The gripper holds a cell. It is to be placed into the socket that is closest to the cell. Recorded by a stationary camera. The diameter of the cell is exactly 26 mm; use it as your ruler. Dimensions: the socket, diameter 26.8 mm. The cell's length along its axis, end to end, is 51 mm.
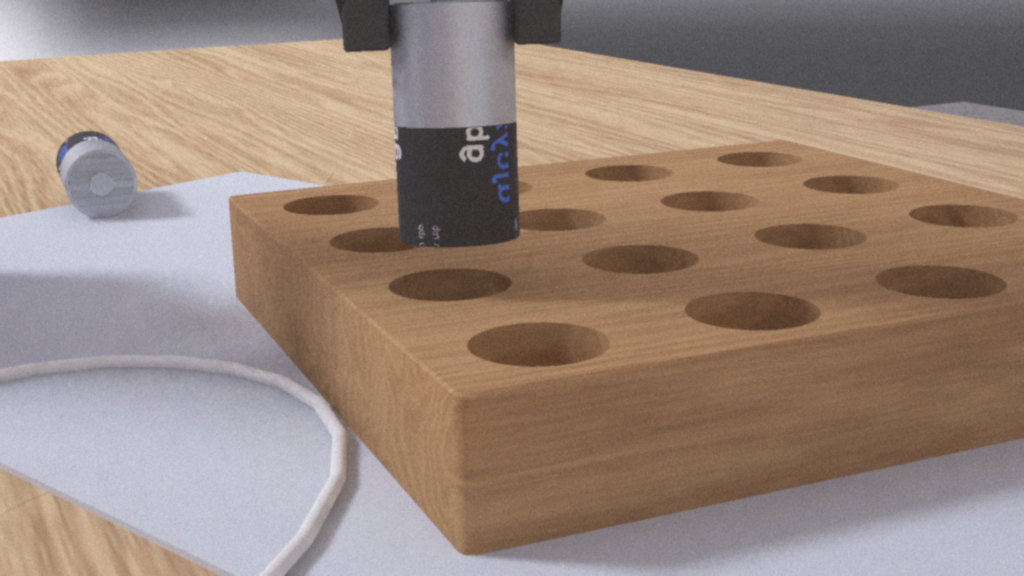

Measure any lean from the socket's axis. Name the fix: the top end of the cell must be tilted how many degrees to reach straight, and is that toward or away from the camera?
4 degrees toward the camera

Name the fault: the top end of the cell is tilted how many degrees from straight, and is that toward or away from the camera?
4 degrees away from the camera

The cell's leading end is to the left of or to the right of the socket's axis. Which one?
right

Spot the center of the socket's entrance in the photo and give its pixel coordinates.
[450, 284]

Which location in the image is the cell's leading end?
[459, 238]

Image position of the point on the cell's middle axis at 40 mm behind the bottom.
[452, 50]

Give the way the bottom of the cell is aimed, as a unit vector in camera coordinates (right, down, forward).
[0.03, 0.98, 0.20]

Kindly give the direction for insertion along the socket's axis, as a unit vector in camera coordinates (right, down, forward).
[0.02, 0.96, 0.27]

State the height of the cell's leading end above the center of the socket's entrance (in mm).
10.0 mm

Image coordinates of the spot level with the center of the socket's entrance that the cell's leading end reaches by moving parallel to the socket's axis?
[461, 282]
